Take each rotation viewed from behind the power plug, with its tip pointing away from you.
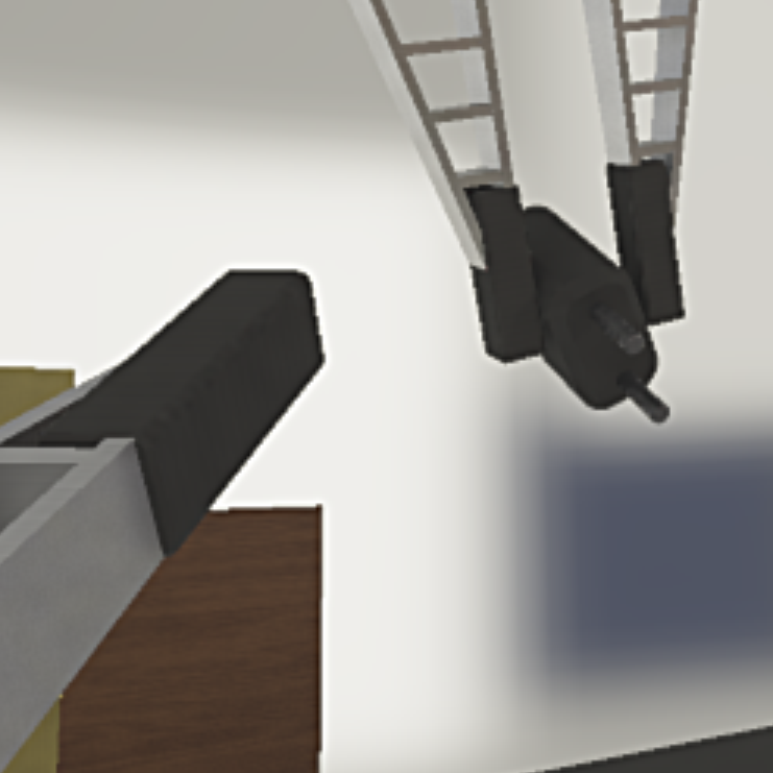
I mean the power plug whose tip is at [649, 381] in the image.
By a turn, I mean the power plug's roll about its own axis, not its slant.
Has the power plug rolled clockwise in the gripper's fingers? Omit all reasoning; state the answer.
Yes

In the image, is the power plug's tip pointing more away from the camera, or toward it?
Toward

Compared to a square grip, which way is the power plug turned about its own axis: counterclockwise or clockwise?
Clockwise
